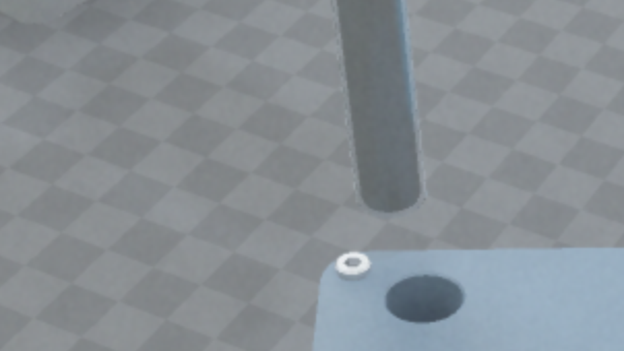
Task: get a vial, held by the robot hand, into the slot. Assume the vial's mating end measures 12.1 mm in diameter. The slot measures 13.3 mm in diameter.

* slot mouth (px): (424, 296)
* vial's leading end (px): (392, 201)
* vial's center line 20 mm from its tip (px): (380, 101)
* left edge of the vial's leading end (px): (360, 204)
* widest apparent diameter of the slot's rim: 78 px
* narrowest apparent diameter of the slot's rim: 48 px
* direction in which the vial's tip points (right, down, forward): [-0.01, 0.81, 0.58]
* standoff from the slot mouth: 10 mm
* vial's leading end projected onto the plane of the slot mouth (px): (394, 245)
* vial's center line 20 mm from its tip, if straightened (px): (385, 104)

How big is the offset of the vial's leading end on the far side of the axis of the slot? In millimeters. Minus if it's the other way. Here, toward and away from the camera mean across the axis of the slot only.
15

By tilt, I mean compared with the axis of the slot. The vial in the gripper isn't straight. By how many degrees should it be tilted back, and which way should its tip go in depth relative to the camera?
3.1°, tip away from the camera

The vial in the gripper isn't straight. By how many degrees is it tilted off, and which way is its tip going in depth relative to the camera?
3.1°, tip toward the camera
